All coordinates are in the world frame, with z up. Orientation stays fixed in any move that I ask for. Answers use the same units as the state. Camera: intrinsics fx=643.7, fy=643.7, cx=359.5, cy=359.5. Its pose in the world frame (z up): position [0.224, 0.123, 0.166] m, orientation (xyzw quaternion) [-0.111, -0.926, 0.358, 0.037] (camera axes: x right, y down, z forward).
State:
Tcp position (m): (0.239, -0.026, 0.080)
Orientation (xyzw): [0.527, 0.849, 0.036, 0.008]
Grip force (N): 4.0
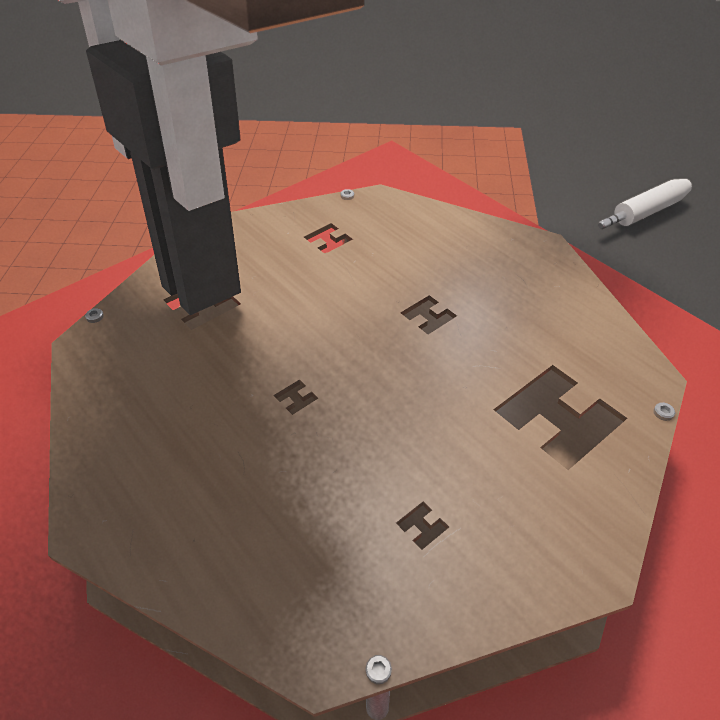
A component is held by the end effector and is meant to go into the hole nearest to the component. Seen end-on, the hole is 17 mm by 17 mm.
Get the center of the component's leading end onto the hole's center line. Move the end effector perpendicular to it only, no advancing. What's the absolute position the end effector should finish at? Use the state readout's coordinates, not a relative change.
(0.240, -0.028, 0.080)
